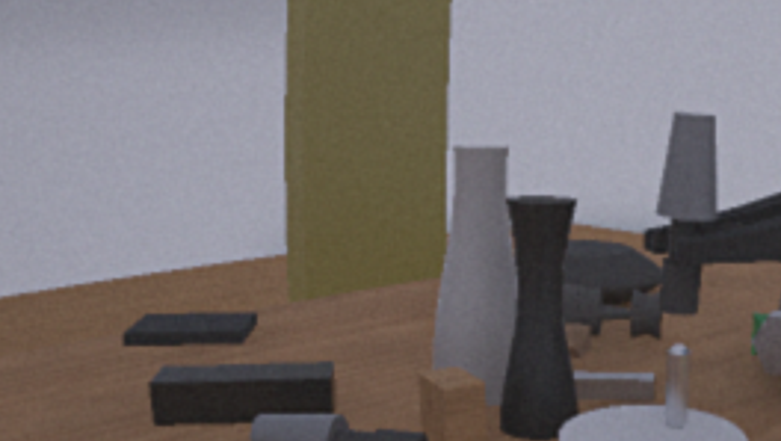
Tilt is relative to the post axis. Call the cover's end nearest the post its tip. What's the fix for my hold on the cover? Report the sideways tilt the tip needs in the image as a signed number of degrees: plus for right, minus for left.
2°
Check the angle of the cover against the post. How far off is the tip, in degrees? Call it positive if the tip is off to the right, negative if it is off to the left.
-2°
